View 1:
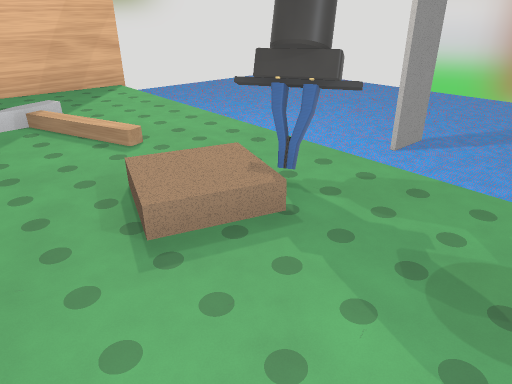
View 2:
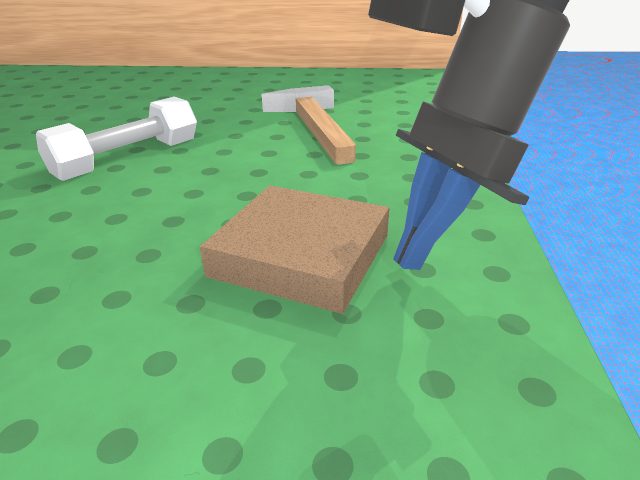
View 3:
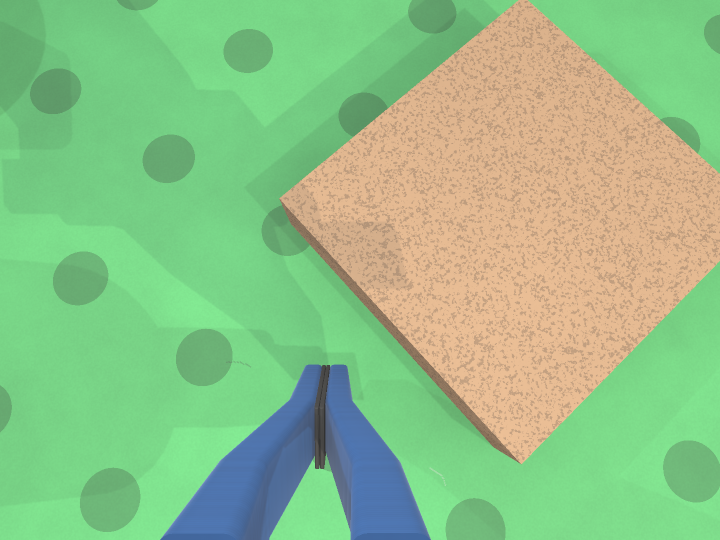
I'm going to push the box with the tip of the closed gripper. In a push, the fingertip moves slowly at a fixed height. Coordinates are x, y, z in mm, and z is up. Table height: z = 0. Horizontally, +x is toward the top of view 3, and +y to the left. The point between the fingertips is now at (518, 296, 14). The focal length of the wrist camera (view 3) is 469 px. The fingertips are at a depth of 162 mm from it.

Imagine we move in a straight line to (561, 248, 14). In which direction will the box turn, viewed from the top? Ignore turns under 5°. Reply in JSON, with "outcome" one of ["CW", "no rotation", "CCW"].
{"outcome": "no rotation"}
